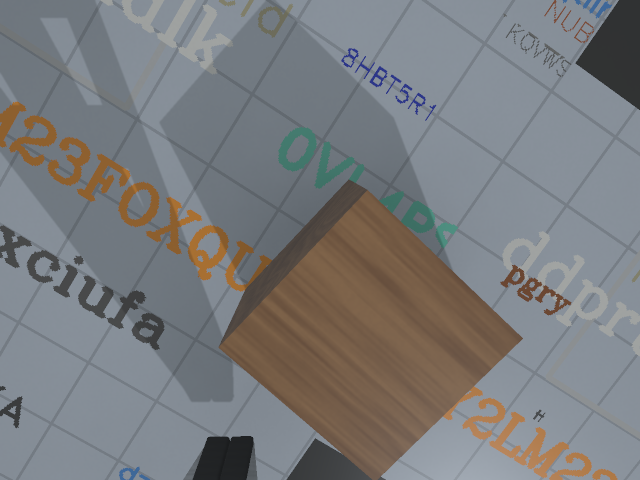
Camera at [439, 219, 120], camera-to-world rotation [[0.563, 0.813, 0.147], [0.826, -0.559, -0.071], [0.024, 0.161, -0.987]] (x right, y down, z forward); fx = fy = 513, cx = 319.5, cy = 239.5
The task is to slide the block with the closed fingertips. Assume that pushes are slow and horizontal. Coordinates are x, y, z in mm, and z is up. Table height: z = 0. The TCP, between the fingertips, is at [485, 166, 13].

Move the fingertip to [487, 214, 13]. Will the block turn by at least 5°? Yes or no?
Yes

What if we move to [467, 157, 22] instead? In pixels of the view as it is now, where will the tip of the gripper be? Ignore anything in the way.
[136, 440]
